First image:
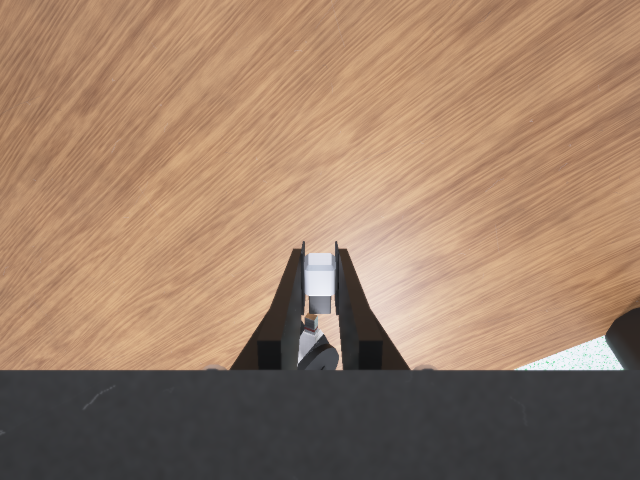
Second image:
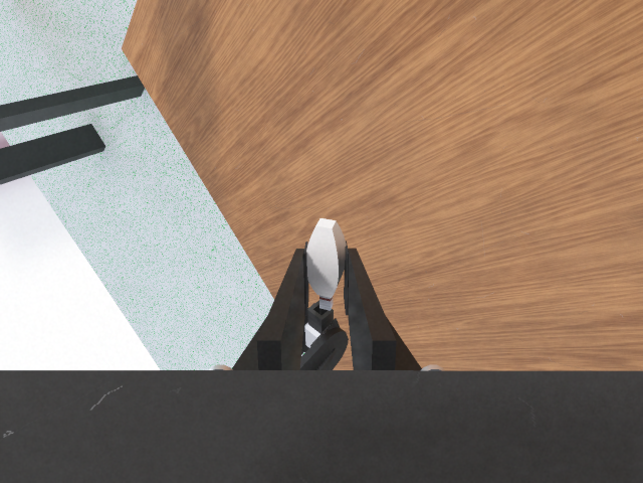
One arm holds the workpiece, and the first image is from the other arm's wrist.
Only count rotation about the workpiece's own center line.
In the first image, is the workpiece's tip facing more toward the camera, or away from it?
Toward
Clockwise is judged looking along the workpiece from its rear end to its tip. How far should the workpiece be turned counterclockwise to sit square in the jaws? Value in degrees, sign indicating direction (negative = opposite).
18
